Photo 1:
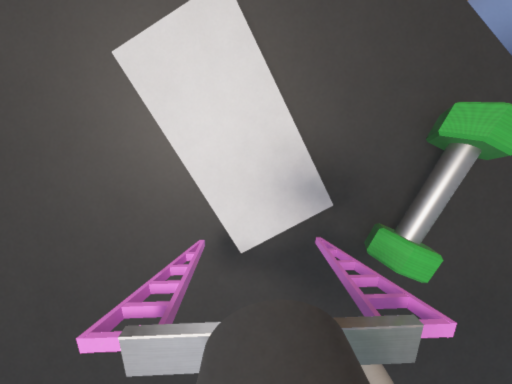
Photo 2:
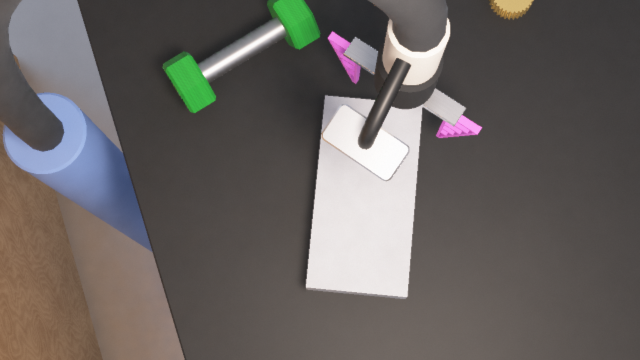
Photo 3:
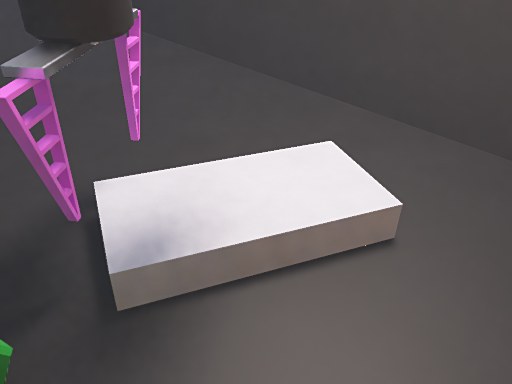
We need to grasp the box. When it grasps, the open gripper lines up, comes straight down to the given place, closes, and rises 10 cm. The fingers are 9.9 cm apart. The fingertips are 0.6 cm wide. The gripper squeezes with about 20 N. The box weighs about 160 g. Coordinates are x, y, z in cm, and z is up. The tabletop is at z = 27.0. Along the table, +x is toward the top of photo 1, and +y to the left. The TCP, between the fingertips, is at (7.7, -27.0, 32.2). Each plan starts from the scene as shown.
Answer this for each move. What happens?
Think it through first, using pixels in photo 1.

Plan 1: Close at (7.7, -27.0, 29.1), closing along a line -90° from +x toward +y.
Open fingertips: (211, 228) and (305, 226)
Their height above the table: 2.1 cm
Way in: clear.
The fingers overlap it by 1.0 cm from their tips.
They meet a corner or a slope.
That's too steep for friction to hold.
Answer: It slips out as the fingers close.

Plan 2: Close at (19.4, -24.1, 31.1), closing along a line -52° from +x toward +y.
Open fingertips: (179, 140) and (274, 58)
Their height above the table: 4.1 cm
Way in: clear.
Between the pads: nothing. They close 1.0 cm short of it.
Answer: The fingers miss it, and close on air.
